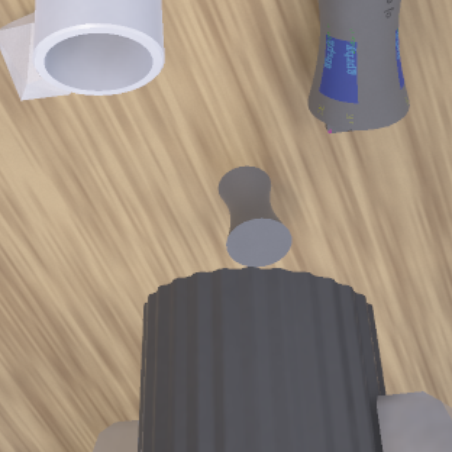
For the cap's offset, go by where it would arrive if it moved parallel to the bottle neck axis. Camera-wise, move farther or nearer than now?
Nearer

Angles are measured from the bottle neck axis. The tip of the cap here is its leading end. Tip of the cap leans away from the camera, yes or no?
Yes

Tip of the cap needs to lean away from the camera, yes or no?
No

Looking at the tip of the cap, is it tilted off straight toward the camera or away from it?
Away

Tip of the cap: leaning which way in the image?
Right

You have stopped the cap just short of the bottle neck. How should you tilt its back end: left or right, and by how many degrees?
Right, 4°

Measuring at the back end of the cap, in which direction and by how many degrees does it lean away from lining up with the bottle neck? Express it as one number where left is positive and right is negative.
+4°

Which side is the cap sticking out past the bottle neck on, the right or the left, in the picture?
right

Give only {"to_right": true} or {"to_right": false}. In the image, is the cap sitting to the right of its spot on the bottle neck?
{"to_right": true}
